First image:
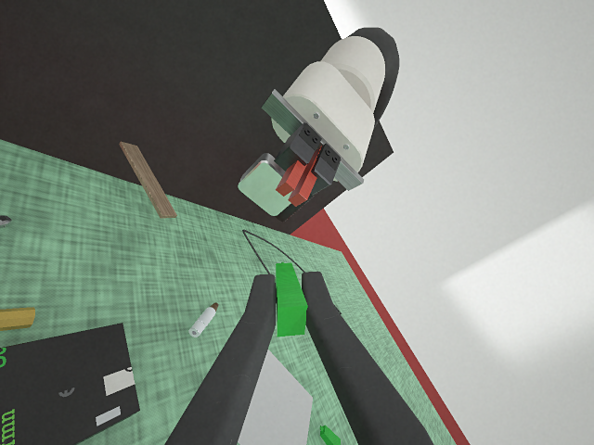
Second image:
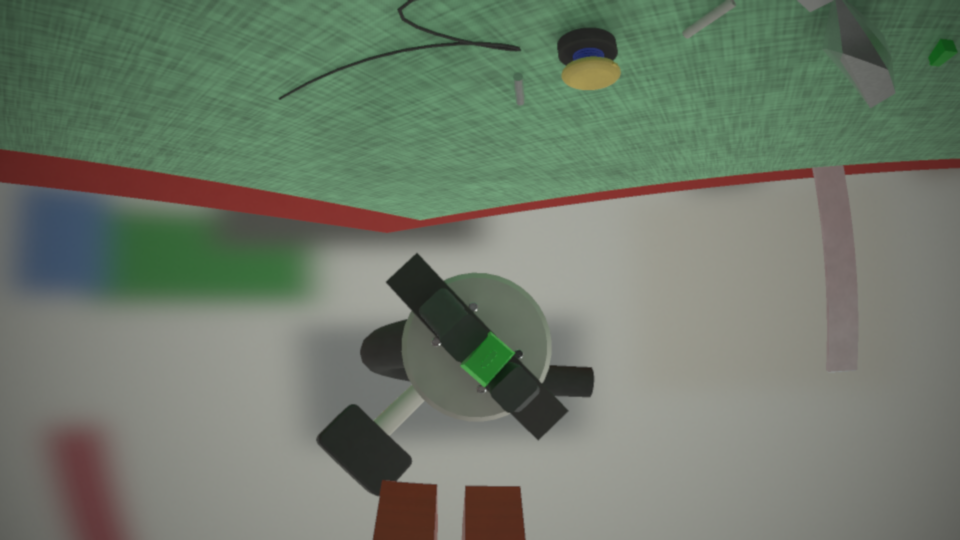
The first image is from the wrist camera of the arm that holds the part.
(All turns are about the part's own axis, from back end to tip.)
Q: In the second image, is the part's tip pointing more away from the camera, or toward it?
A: Toward
